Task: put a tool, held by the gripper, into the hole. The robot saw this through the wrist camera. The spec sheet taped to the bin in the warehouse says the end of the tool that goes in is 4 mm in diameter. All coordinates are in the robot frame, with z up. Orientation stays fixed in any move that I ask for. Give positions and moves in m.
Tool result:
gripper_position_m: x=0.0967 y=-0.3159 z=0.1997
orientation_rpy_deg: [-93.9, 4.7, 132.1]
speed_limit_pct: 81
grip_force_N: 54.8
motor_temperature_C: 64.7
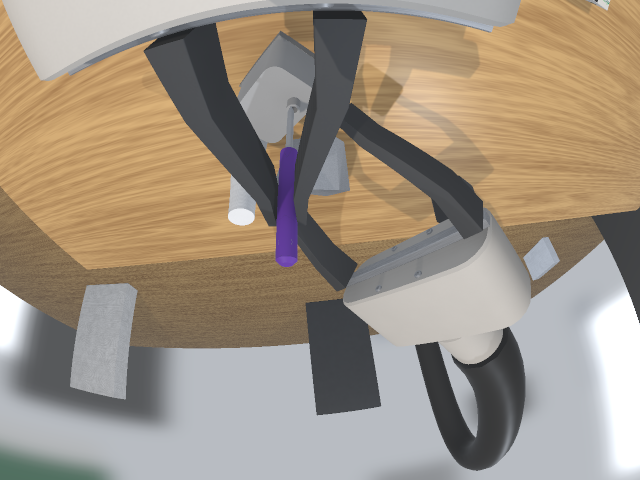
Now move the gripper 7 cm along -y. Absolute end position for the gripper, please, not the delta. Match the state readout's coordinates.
x=0.0967 y=-0.3859 z=0.1997
